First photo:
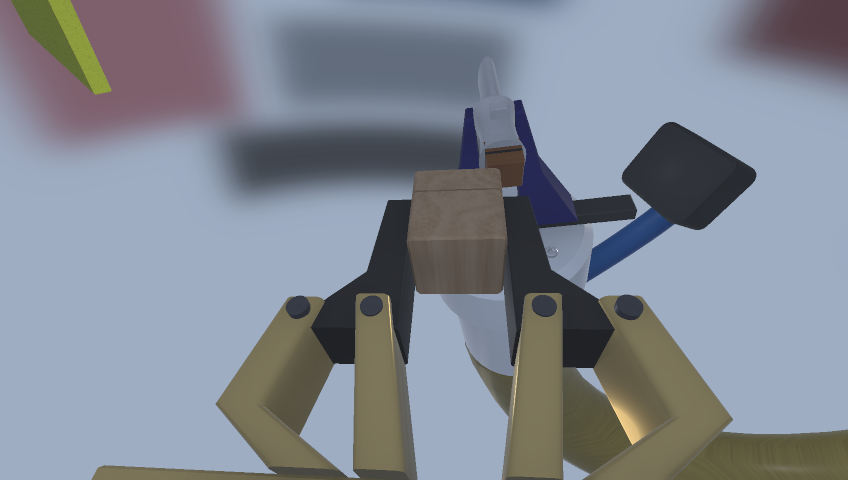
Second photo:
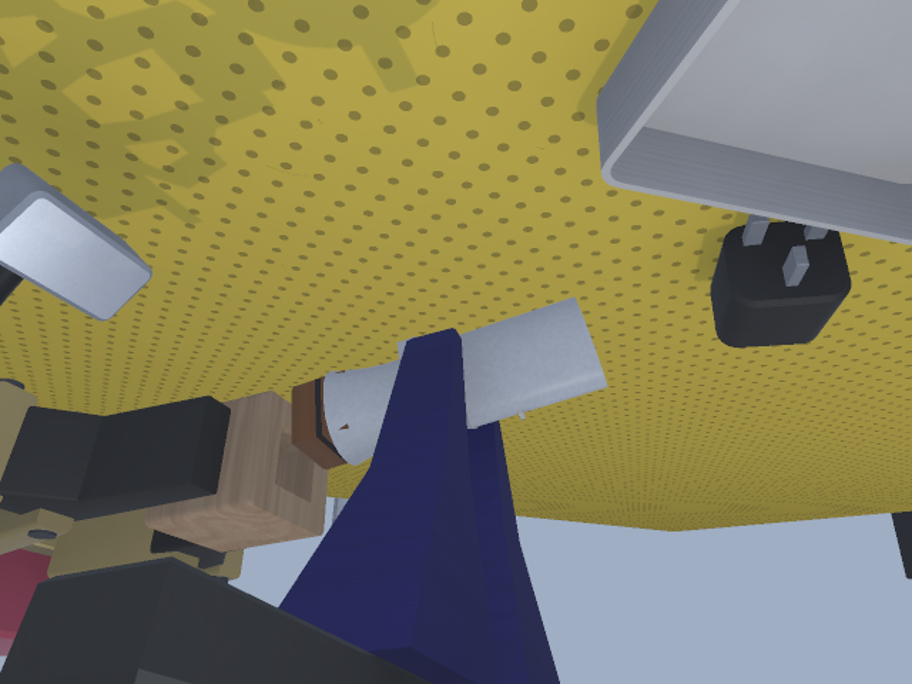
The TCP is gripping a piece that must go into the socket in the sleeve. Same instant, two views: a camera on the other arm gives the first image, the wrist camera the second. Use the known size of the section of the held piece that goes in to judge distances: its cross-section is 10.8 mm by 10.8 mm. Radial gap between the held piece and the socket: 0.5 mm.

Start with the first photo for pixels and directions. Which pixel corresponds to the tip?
(505, 176)
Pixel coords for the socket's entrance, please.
(457, 201)
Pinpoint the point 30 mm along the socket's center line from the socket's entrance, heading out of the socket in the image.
(458, 139)
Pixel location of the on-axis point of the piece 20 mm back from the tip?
(496, 131)
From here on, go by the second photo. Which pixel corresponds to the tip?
(307, 429)
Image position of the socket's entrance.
(296, 464)
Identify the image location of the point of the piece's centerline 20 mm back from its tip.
(417, 394)
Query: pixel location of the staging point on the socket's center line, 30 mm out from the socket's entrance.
(439, 434)
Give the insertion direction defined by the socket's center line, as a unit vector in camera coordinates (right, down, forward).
[-0.93, 0.23, 0.28]
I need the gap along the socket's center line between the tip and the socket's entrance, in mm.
11.6 mm
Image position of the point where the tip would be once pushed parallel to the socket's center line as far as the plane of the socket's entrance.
(250, 442)
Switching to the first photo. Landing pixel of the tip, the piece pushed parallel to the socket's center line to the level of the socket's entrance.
(508, 202)
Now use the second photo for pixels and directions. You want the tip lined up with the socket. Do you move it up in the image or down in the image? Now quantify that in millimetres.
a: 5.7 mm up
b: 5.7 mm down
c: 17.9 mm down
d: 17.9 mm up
b
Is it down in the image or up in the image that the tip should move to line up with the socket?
Down
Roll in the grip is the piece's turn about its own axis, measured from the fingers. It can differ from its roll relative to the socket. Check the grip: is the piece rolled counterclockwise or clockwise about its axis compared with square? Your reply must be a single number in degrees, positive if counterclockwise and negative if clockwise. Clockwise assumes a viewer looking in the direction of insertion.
+5
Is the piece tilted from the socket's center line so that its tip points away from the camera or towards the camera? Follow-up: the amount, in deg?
Towards, 7 degrees
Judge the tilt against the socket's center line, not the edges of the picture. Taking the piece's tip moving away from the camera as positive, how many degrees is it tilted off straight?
-7°
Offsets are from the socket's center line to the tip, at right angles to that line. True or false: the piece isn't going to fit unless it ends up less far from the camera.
False
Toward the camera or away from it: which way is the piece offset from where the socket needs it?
Toward
